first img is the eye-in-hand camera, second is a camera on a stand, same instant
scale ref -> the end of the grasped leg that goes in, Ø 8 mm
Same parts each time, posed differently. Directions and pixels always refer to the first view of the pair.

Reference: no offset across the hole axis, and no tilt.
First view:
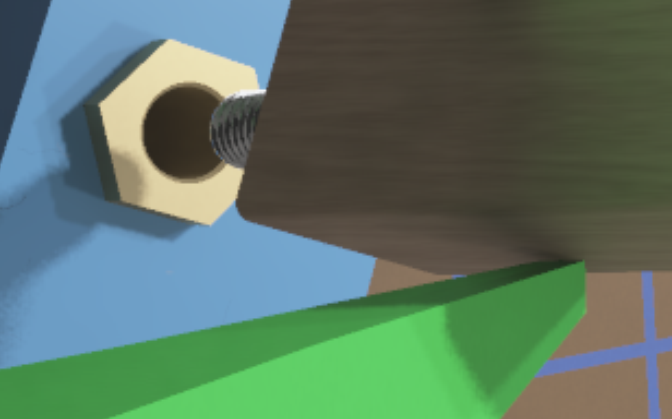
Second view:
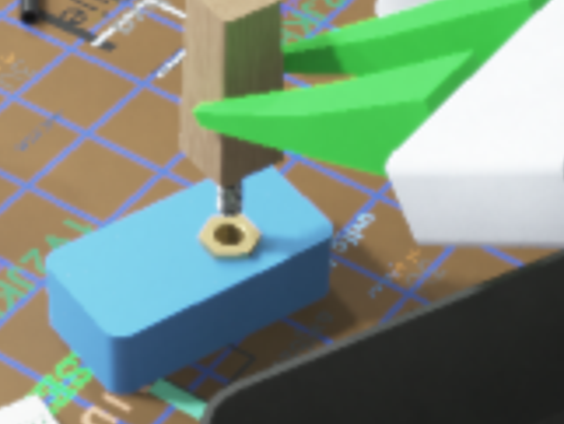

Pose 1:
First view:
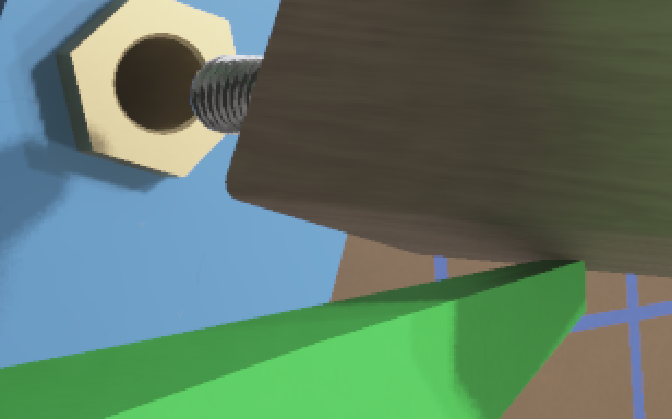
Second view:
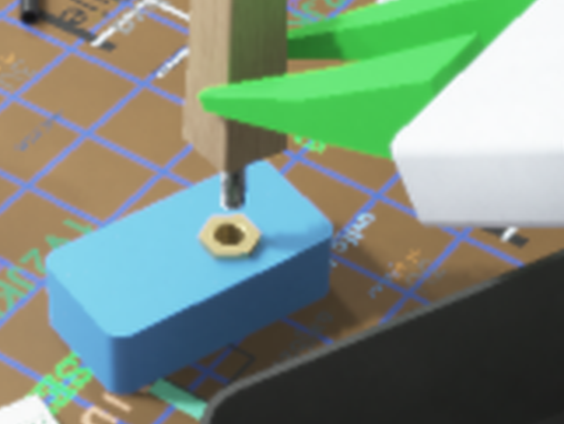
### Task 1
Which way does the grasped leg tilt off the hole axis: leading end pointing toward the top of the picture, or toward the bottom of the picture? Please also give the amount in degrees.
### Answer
Up, 4 deg
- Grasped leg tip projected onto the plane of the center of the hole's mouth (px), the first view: (163,97)
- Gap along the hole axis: 11.9 mm

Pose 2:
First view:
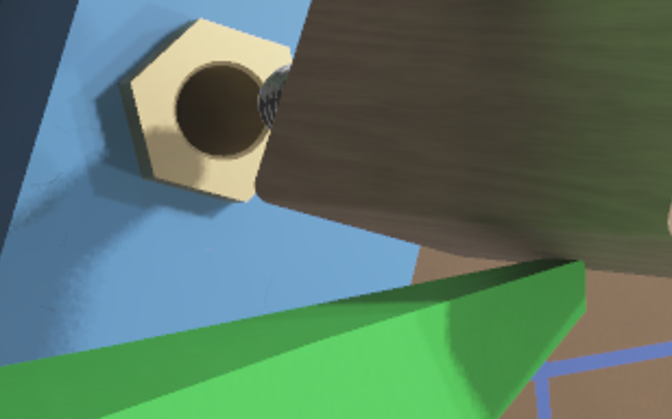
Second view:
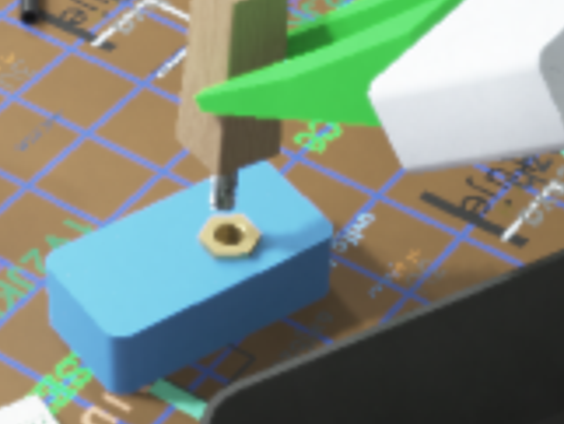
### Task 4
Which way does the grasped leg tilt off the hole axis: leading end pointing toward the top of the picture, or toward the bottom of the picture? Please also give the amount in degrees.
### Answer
Up, 5 deg
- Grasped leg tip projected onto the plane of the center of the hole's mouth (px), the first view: (249,108)
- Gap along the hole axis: 10.8 mm
